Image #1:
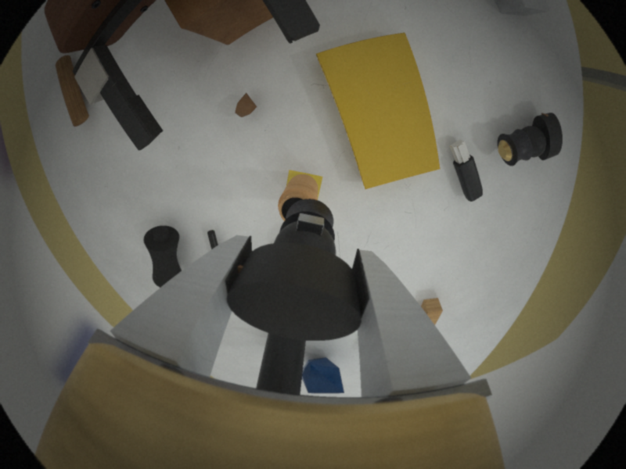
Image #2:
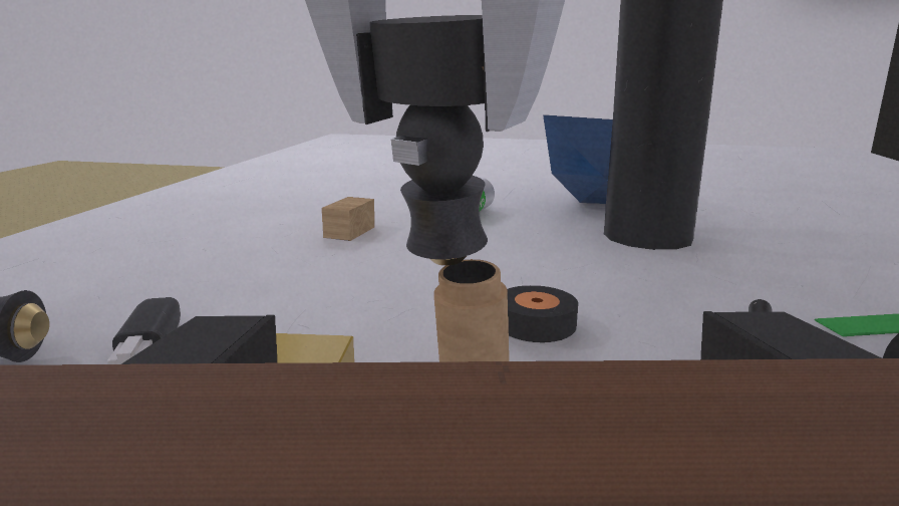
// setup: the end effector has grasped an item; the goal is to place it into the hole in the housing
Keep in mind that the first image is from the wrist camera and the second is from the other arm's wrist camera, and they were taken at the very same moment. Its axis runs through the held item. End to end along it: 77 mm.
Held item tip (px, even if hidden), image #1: [310, 217]
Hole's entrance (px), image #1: [295, 211]
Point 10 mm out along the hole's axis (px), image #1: [293, 217]
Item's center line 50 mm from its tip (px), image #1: [301, 265]
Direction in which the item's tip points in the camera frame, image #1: [0.06, -0.45, 0.89]
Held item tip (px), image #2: [448, 258]
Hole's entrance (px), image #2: [469, 271]
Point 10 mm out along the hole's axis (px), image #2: [467, 244]
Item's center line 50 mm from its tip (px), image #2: [437, 111]
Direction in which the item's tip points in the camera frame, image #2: [0.07, 0.91, 0.41]
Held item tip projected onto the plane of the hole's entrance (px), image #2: [448, 264]
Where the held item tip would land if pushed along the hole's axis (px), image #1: [310, 215]
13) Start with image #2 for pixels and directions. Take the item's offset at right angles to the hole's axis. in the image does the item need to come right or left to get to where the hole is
right
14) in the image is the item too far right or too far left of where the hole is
too far left
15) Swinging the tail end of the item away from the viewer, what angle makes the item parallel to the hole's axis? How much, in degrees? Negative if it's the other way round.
1
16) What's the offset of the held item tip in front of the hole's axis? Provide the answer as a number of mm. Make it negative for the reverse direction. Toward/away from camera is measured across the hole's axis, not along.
-6.5
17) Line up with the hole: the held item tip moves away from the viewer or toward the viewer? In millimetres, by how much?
Toward, 6.5 mm
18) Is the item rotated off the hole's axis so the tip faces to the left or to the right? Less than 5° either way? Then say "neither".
neither
